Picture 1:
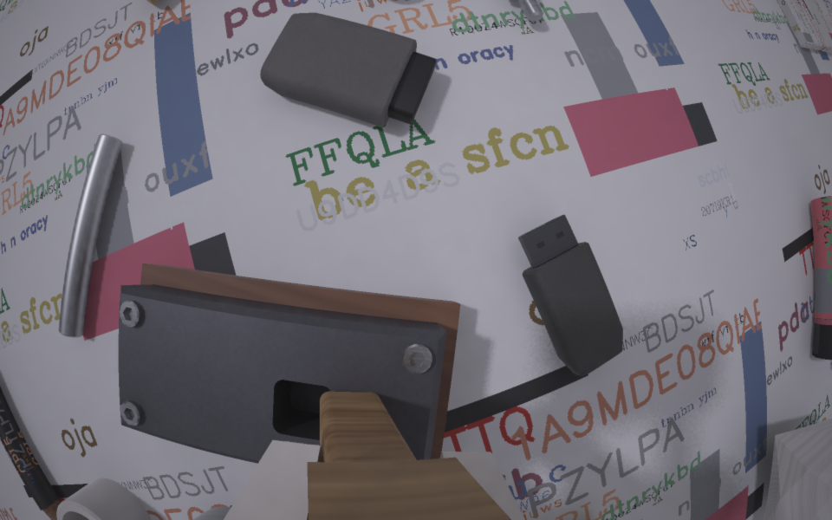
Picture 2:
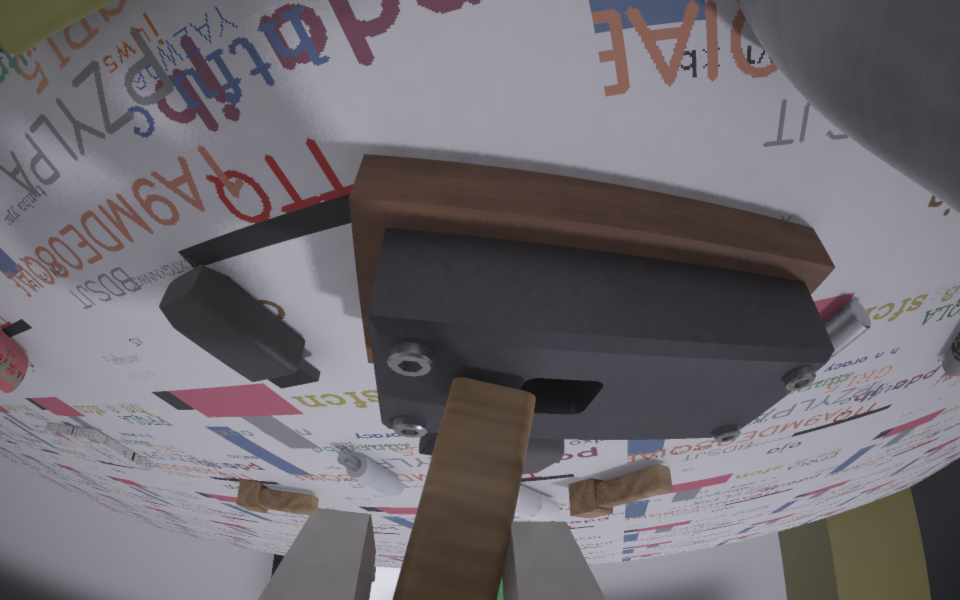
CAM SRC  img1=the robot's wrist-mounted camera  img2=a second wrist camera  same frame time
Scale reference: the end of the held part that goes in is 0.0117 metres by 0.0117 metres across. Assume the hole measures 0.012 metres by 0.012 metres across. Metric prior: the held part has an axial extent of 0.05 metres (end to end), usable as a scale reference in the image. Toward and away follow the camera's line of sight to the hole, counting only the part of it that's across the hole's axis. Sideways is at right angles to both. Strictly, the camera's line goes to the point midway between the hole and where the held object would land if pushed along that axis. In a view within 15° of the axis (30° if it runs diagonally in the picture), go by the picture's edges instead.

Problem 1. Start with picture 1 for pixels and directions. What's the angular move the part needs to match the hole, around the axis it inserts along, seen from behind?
3 degrees clockwise
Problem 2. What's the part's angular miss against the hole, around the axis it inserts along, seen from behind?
3 degrees counterclockwise
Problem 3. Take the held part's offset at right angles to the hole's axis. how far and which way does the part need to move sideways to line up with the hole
9.4 mm left
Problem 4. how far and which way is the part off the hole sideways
9.4 mm right
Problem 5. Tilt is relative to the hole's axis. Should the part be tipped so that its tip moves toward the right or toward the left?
Its tip should move toward the right.
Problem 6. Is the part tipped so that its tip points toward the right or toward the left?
Its tip points toward the left.
